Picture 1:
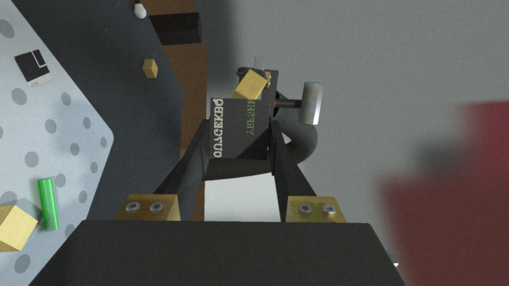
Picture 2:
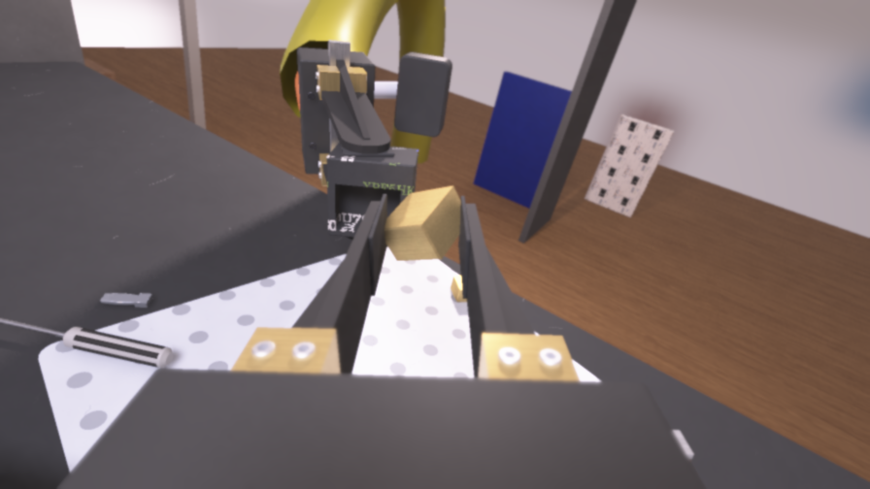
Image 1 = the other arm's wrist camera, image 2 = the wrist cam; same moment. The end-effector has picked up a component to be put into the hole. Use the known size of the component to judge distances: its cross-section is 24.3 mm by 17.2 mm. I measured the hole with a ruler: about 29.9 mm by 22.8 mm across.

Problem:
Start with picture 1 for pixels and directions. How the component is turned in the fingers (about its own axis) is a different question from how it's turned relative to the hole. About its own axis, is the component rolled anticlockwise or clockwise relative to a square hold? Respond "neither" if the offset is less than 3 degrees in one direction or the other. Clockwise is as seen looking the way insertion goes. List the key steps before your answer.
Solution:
Across its leading end, its midline runs from (243, 79) to (260, 90)
Square in the fingers, that would run from (241, 83) to (261, 86)
So it's rolled about 30° anticlockwise
=> anticlockwise

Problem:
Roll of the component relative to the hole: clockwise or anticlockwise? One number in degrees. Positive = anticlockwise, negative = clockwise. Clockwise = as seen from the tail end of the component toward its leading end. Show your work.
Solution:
Across its leading end, its midline runs from (243, 79) to (260, 90)
Matched to the hole, that would run from (241, 83) to (261, 86)
So it's rolled about 30° anticlockwise
=> 30

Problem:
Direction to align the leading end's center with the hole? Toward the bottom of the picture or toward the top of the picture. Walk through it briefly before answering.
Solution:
Leading end at (251, 84), hole at (237, 127)
Gap along the axis ≈ 8.2 mm
Pushed straight in, it lands at (251, 83)
Its miss has a component of 43.9 px toward the top of the picture
Scale that way ≈ 1.35 px/mm
Offset = 43.9 / 1.35 = 32.5 mm
=> down

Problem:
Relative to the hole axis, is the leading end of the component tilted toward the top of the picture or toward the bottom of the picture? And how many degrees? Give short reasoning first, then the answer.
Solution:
Leading end at (251, 84)
20 mm back along its center line: (245, 97)
If it were straight, that would be at (253, 87)
The difference has a component of 10.0 px toward the bottom of the picture
At about 1.2 px/mm, that's 10.0 / 1.2 = 8.3 mm
Its tail end leans asin(8.3 / 20) = 25° that way, so its leading end points toward the top of the picture
=> up, 25 degrees
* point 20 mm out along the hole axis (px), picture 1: (240, 126)
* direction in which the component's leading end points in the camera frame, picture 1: [0.27, -0.29, -0.92]
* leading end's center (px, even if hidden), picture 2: (439, 205)
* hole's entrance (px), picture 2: (367, 210)
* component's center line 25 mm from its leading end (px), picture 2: (411, 240)
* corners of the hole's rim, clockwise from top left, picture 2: (334, 183), (401, 190), (398, 235), (335, 229)
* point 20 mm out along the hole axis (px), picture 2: (360, 228)
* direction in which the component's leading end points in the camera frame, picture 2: [0.48, -0.63, 0.61]
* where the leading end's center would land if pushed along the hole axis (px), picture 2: (440, 198)

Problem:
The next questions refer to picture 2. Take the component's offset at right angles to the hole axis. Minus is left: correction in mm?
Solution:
-31.4 mm

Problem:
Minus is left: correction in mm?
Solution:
-31.4 mm
